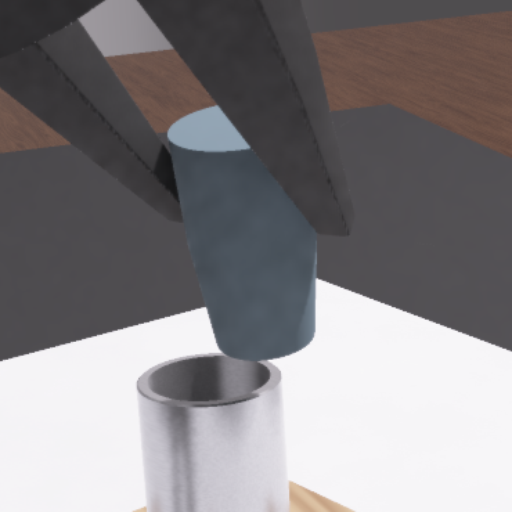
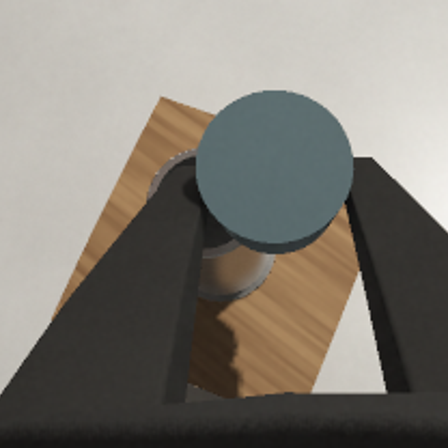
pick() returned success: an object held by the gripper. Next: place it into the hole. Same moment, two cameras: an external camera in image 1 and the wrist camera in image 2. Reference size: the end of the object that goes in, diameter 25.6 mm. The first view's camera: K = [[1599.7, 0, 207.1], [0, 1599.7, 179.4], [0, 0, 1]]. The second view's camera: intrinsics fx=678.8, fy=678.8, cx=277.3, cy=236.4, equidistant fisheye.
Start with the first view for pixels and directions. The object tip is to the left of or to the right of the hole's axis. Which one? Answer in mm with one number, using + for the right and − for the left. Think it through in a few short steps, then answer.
Bottom at (265, 336), hole at (208, 377)
Gap along the axis ≈ 14.5 mm
Pushed straight in, it lands at (269, 403)
Its miss has a component of 59.2 px to the right
Scale that way ≈ 4.79 px/mm
Offset = 59.2 / 4.79 = 12.4 mm
Answer: 12.4
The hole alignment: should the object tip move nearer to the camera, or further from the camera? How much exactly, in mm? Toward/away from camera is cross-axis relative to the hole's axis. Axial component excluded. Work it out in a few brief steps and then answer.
The first view: bottom at (265, 336), hole at (208, 377)
The second view: bottom at (276, 211), hole at (204, 200)
Let g be the gap along the axis, d the offset away from the first view's camera, and s the offset to the right in the first view
s ≈ 12.4 mm
In the first view it looks 7.3 mm out along the axis: 0.93 g + 0.36 d - 0.01 s = 7.3
In the second view it looks -8.5 mm out along the axis: 0.36 g + 0.92 d + 0.16 s = -8.5
Solving: g = 14.6 mm, d = -17.1 mm
Answer: Further, 17.1 mm
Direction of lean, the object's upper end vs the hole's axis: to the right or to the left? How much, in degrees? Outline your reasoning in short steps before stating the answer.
Bottom at (265, 336)
30 mm back along its center line: (247, 200)
If it were straight, that would be at (256, 192)
The difference has a component of 9.7 px to the left
At about 5.11 px/mm, that's 9.7 / 5.11 = 1.9 mm
Its upper end leans asin(1.9 / 30) = 4° that way, so its bottom points to the right
Answer: Left, 4°
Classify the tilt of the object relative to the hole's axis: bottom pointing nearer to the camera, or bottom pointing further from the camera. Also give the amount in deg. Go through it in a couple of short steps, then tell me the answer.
If it were straight, the object would be seen about 70° from end-on
It's seen about 63° from end-on
Its upper end leans 70 - 63 = 7° nearer to the camera, so its bottom points further from the camera
Answer: Further, 7°
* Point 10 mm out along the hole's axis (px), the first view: (205, 333)
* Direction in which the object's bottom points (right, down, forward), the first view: [0.13, 0.92, 0.37]
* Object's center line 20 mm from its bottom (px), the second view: (275, 194)
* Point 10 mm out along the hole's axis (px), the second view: (199, 187)
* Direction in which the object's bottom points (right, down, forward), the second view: [0.01, 0.14, 0.99]
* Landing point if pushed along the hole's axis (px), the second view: (278, 229)
